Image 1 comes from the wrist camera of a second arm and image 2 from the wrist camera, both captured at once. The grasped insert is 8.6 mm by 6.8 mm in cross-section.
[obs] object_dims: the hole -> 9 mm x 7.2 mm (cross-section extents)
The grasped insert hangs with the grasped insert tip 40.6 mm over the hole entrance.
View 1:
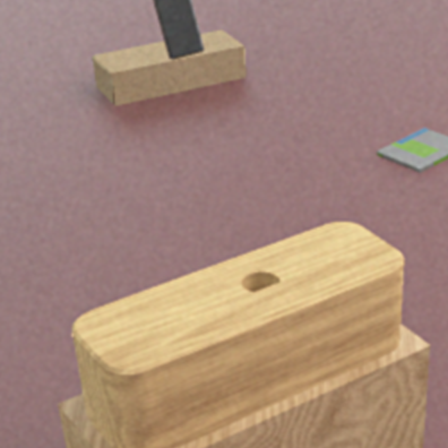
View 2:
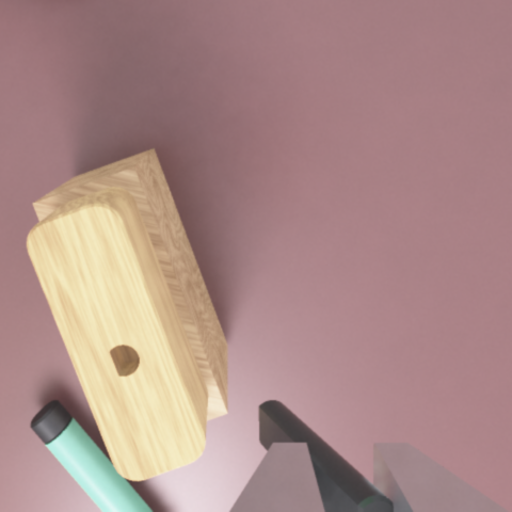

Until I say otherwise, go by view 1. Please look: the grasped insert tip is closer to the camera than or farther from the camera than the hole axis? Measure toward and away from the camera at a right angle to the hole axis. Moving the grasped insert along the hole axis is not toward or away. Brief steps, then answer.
View 1: tip at x=187, y=55, hole at x=261, y=282
View 2: tip at x=269, y=420, hole at x=123, y=360
Let g be the gap along the axis, d the offset away from view 1's camera, and s the offset to the right in view 1
s ≈ -13.5 mm
In view 1 it looks 52.8 mm out along the axis: 0.84 g + 0.54 d + 0.02 s = 52.8
In view 2 it looks 32.0 mm across the axis (right is positive): 0.98 d + 0.18 s = 32.0
Solving: g = 40.6 mm, d = 35.1 mm
So: Farther
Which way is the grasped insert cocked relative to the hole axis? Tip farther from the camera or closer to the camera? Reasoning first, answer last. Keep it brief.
If it were straight, the grasped insert would be seen about 69° from end-on
It's seen about 88° from end-on
Its back end leans 88 - 69 = 19° farther from the camera, so its tip points closer to the camera
So: Closer
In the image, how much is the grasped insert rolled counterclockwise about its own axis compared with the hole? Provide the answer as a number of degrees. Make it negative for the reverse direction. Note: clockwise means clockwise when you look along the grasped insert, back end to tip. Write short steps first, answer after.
Across its tip, its midline runs from x=171, y=60 to x=202, y=51
Matched to the hole, that would run from x=173, y=59 to x=201, y=52
So it's rolled about 20° clockwise
So: -20
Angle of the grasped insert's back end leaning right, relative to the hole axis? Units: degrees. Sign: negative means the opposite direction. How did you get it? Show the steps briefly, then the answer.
Tip at x=187, y=55
10 mm back along its center line: x=175, y=11
If it were straight, that would be at x=183, y=13
The difference has a component of 8.7 px left
At about 4.43 px/mm, that's 8.7 / 4.43 = 2.0 mm
Its back end leans asin(2.0 / 10) = 12° that way, so its tip points right
So: -12
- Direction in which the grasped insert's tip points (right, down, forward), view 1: [0.24, 0.92, 0.32]
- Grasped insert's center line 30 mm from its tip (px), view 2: x=346, y=499
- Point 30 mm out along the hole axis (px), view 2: x=98, y=426
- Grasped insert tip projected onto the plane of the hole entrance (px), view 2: x=258, y=333
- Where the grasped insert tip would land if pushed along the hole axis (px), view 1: x=200, y=211
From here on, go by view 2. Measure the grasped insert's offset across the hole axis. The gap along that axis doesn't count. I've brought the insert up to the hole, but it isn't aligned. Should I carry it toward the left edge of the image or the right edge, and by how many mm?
The left edge, 35.5 mm
